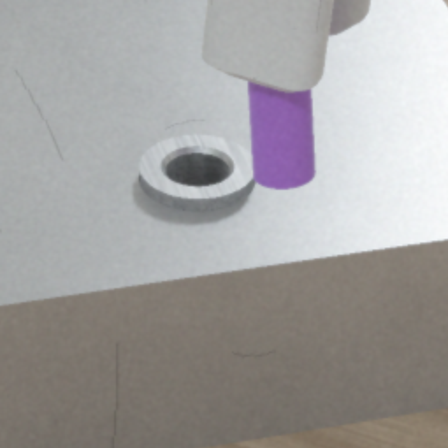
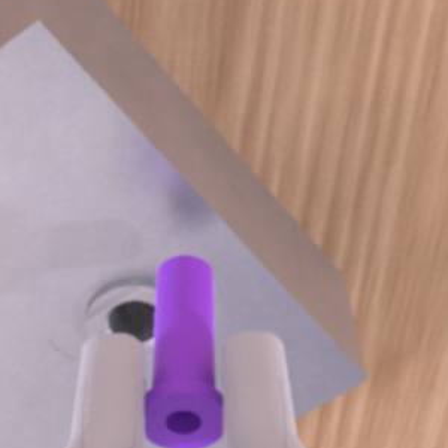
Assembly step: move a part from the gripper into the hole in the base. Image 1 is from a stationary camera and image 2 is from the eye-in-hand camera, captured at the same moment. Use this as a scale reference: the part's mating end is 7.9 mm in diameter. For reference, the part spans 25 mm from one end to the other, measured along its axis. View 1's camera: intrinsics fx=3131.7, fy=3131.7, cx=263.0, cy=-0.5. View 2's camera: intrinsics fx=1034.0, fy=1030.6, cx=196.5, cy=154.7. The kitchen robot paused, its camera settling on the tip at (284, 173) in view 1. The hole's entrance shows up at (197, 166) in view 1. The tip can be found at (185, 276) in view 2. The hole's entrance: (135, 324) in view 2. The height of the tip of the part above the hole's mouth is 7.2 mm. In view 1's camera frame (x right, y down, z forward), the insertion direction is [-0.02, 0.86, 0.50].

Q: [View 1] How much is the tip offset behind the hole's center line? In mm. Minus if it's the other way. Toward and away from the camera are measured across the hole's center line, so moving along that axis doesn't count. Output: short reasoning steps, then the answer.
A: View 1: tip at (284, 173), hole at (197, 166)
View 2: tip at (185, 276), hole at (135, 324)
Let g be the gap along the axis, d the offset away from view 1's camera, and s the offset to the right in view 1
s ≈ 11.1 mm
In view 1 it looks -0.8 mm out along the axis: 0.84 g + 0.55 d - 0.01 s = -0.8
In view 2 it looks 6.6 mm across the axis (right is positive): -0.91 d - 0.41 s = 6.6
Solving: g = 7.2 mm, d = -12.3 mm
Final answer: -12.3
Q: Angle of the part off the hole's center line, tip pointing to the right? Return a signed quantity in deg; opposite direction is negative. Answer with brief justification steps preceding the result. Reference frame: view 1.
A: Tip at (284, 173)
10 mm back along its center line: (280, 103)
If it were straight, that would be at (286, 106)
The difference has a component of 5.7 px to the left
At about 8.07 px/mm, that's 5.7 / 8.07 = 0.7 mm
Its rear end leans asin(0.7 / 10) = 4° that way, so its tip points to the right
Final answer: 4
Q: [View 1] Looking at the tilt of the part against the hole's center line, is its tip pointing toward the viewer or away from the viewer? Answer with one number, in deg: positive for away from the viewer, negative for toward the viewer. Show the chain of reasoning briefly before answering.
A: Tip at (284, 173)
10 mm back along its center line: (280, 103)
If it were straight, that would be at (286, 106)
The difference has a component of 2.2 px away from the viewer
At about 4.29 px/mm, that's 2.2 / 4.29 = 0.5 mm
Its rear end leans asin(0.5 / 10) = 3° that way, so its tip points toward the viewer
Final answer: -3
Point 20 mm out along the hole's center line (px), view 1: (199, 34)
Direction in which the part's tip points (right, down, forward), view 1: [0.05, 0.89, 0.46]
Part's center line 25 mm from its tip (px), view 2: (183, 419)
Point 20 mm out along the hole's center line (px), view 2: (131, 421)
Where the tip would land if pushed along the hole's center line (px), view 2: (184, 245)
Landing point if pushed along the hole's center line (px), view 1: (282, 221)
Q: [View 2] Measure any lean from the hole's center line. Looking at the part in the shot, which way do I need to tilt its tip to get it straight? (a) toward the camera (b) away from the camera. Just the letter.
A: b
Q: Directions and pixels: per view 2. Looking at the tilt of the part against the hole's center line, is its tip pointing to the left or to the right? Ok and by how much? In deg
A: Right, 1°
